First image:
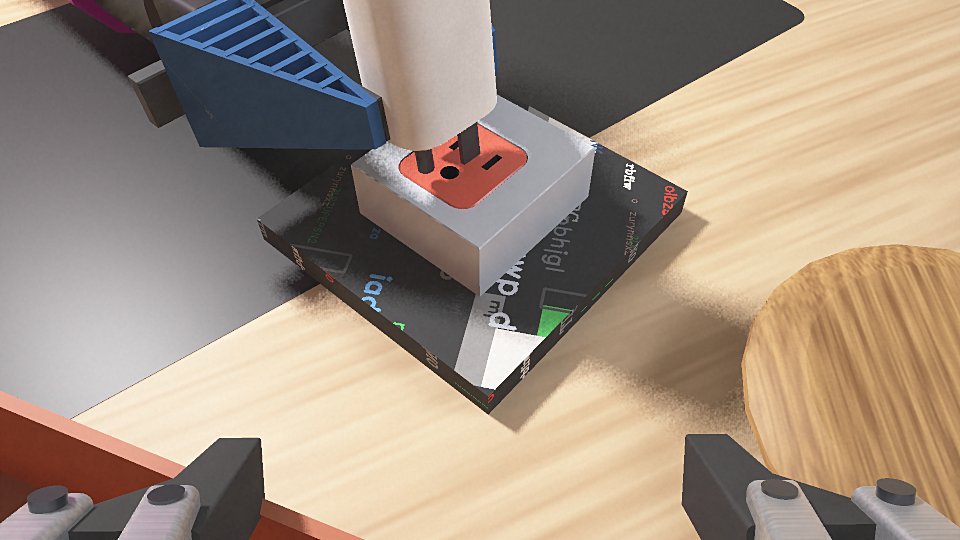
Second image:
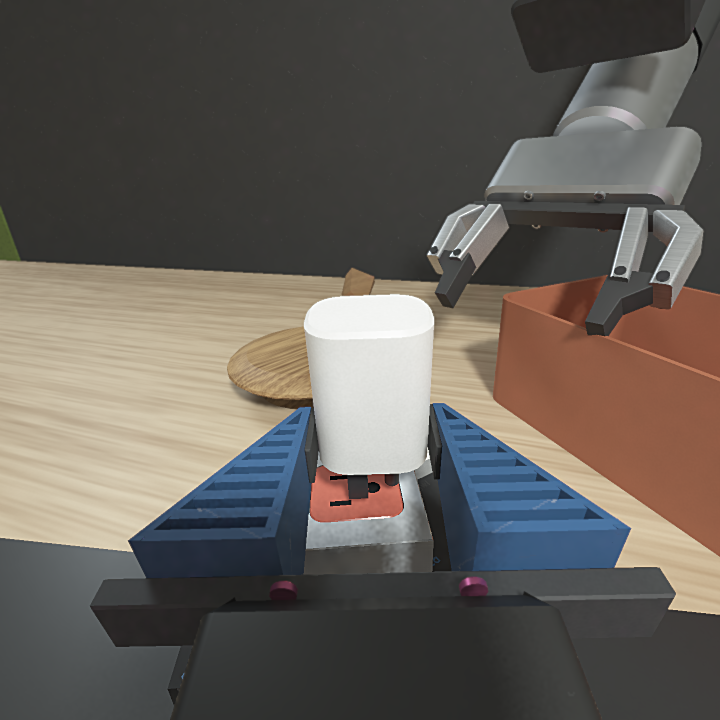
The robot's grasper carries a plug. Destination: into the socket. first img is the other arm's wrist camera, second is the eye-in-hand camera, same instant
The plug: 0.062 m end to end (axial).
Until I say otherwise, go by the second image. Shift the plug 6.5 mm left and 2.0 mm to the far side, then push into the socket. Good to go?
Not yet. Swing the plug's top 6 degrees to the far side, pivoting on its leading end. Twist it 4 degrees counterclockwise, as seen from its top. Then make that move, and push it straight in.
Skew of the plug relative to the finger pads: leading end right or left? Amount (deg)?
0 degrees
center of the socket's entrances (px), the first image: (463, 161)
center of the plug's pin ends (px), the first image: (442, 159)
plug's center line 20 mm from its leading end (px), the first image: (432, 99)
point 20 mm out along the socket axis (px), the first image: (461, 106)
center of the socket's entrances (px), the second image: (355, 488)
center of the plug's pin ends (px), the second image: (374, 482)
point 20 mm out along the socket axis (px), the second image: (352, 440)
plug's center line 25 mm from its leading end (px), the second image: (372, 423)
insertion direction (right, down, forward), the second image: [0.04, 0.91, 0.42]
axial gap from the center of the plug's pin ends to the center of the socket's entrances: 4.1 mm
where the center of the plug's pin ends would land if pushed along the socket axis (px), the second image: (374, 491)
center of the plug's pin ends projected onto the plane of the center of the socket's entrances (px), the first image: (442, 169)
